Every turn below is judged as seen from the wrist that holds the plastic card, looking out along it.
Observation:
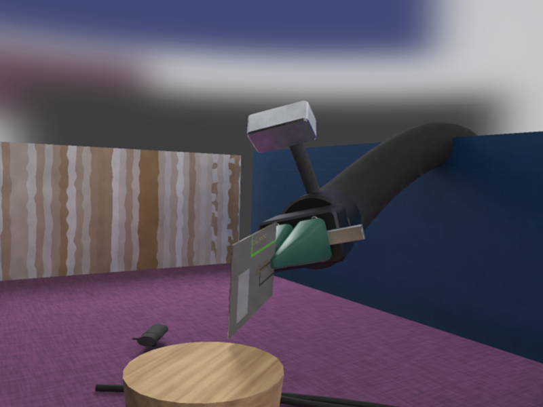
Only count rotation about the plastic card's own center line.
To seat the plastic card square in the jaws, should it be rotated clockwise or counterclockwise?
clockwise
